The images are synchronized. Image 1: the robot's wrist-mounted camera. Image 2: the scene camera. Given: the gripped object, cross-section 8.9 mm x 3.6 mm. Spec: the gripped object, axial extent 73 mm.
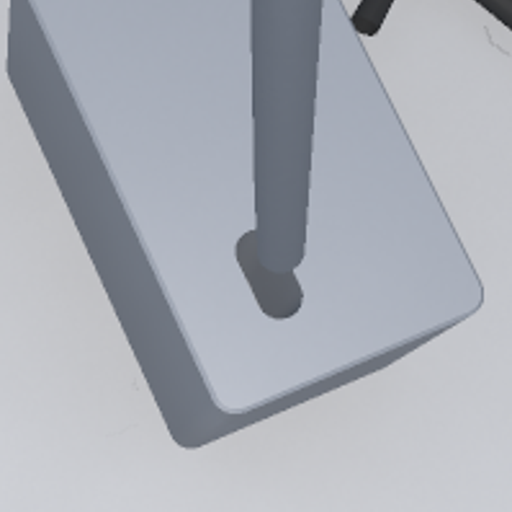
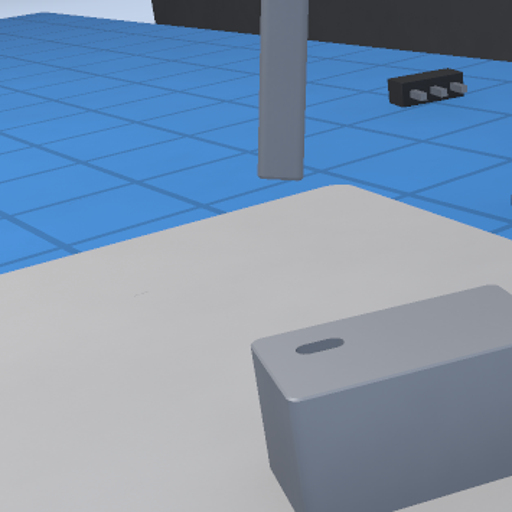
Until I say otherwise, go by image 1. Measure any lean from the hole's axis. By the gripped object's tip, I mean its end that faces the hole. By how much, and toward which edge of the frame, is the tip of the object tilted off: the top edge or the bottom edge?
7.5° toward the bottom edge
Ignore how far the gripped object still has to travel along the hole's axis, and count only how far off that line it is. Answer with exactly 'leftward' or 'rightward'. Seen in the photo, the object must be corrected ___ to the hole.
rightward
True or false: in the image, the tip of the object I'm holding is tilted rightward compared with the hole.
True
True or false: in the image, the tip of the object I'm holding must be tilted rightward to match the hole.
False
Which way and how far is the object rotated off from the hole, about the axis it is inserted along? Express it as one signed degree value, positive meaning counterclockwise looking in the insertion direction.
-22.8°
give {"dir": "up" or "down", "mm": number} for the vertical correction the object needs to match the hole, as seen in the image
{"dir": "up", "mm": 4.5}
